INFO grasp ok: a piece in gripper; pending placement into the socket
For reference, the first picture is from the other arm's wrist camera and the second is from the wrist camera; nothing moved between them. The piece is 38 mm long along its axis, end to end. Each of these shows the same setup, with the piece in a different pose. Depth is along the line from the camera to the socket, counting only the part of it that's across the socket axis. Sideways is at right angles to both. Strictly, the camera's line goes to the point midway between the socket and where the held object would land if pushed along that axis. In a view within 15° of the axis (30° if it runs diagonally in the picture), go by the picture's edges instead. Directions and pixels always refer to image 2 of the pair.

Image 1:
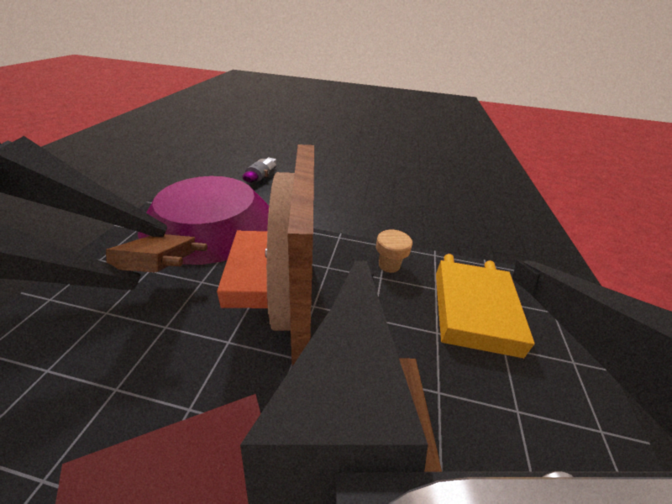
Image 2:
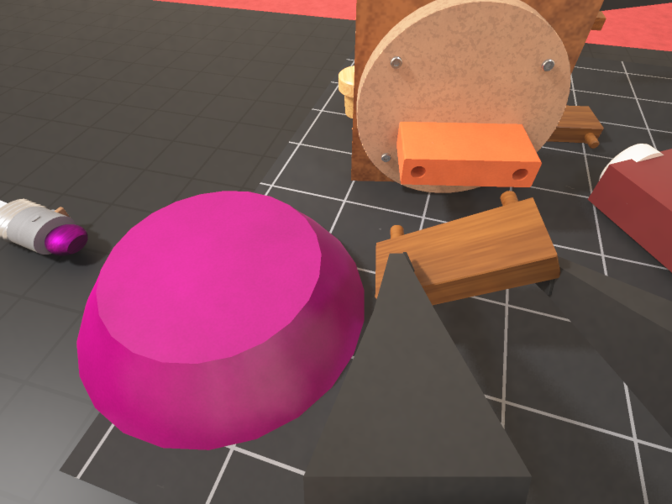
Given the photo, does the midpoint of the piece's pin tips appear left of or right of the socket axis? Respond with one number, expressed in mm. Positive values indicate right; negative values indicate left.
-11.3

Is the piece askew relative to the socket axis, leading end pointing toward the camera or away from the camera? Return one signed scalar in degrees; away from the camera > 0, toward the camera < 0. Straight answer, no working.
3.6

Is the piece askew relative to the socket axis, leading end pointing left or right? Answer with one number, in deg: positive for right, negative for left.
1.1
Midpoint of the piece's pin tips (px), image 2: (449, 213)
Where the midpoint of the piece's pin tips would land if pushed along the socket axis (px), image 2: (441, 174)
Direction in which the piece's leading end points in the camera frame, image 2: [0.08, -0.70, 0.71]

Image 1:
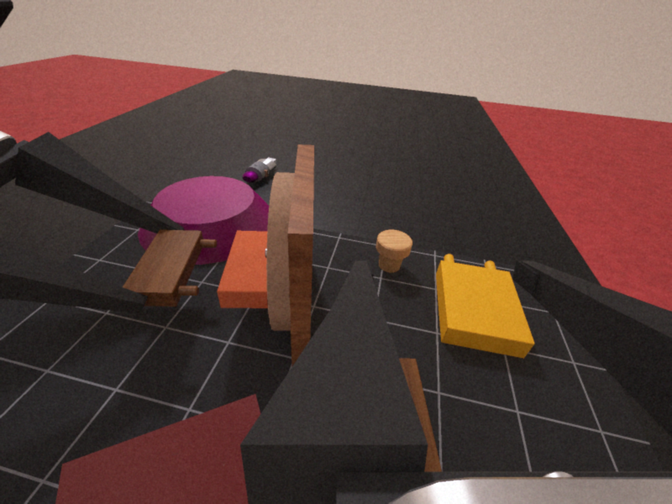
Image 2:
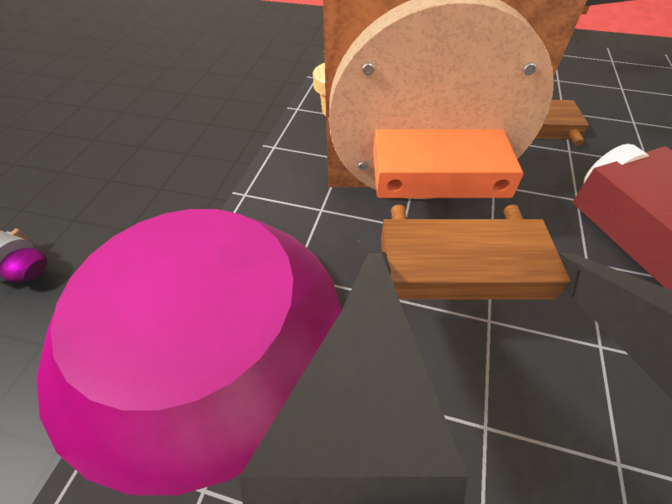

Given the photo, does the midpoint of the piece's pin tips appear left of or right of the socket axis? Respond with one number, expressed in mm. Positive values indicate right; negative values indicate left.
0.0

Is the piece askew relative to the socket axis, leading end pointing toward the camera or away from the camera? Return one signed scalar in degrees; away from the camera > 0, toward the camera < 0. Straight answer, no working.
0.0

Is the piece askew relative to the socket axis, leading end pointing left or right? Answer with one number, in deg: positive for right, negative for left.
0.0
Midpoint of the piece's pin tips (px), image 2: (454, 208)
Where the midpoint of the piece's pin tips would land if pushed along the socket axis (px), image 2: (448, 185)
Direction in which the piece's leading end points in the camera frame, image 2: [0.00, -0.77, 0.64]

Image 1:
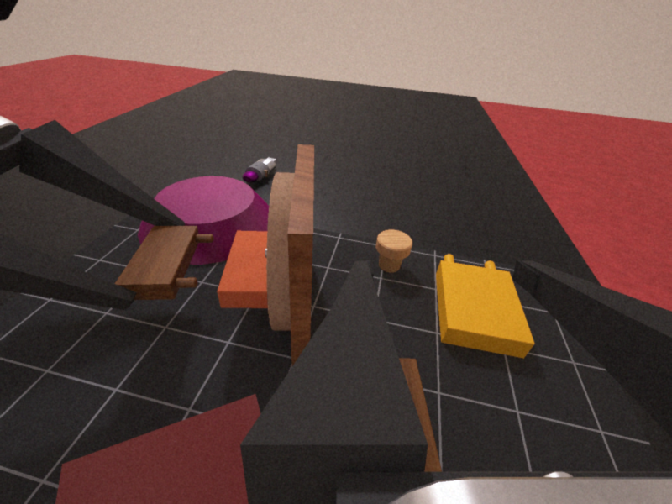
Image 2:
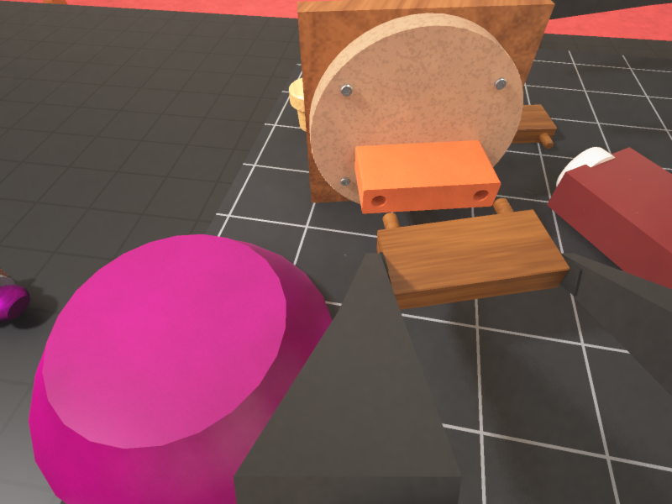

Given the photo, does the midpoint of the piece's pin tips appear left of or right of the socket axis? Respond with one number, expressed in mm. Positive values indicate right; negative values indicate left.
4.0

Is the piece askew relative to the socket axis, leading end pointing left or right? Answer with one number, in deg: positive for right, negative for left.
-2.7
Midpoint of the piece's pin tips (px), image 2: (444, 209)
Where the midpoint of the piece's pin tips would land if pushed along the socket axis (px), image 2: (436, 186)
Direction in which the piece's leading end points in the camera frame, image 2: [-0.13, -0.76, 0.64]
